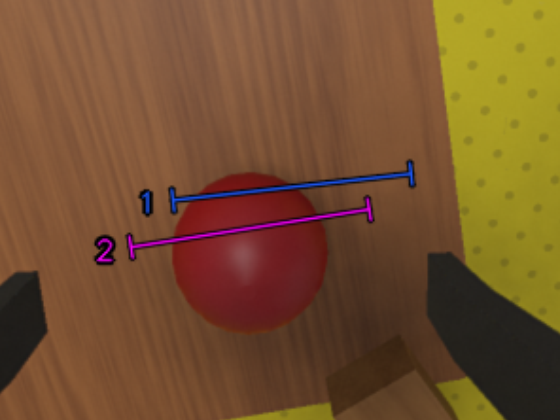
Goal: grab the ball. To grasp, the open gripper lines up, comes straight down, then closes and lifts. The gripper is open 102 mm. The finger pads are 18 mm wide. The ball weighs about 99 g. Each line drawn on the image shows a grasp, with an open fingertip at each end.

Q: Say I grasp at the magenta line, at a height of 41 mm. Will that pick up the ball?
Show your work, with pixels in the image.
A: Open fingertips: (131, 247) and (369, 209)
Way in: clear.
The fingers overlap it by 26 mm from their tips.
Width at the pads: 65 mm
Once gripped, the pads press on it about 15° from head-on.
Weight: about 99 g
Center of mass: (250, 249), 13 mm horizontally from the middle of where it's gripped
The pads can hold that.
Answer: Yes
